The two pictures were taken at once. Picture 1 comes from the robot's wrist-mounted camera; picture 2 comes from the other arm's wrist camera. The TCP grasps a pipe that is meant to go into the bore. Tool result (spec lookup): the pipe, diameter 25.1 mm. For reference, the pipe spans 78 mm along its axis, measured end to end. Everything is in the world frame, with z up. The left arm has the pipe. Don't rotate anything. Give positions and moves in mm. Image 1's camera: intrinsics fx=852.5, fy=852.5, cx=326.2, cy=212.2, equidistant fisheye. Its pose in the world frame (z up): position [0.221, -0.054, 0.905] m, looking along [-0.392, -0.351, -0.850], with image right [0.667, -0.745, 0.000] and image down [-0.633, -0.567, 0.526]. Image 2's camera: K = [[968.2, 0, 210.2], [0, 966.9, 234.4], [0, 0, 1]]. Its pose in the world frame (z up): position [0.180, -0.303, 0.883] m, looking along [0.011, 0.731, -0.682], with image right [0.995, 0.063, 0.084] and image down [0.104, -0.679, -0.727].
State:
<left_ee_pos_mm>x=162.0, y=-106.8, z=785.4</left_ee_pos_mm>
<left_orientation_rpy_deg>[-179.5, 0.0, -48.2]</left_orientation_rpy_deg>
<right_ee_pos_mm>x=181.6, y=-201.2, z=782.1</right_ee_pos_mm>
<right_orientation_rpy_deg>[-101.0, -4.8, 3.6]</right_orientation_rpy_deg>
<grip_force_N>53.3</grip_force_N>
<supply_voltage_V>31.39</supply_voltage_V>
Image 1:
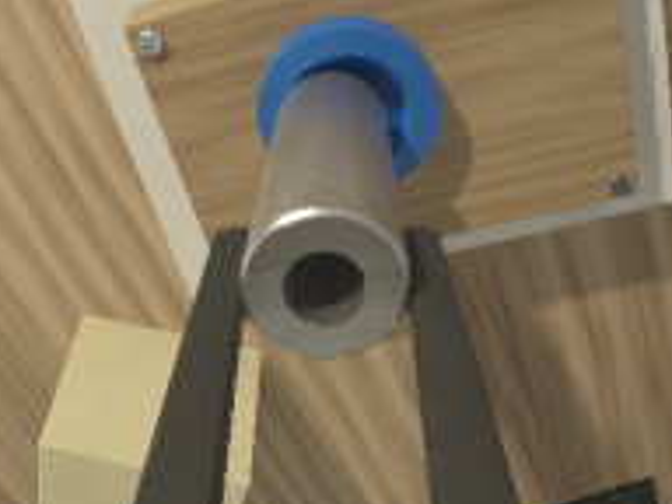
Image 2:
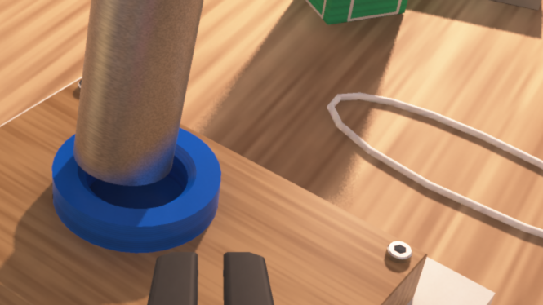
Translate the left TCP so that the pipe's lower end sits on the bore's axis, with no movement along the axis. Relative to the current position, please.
x=3.9, y=-2.0, z=0.0
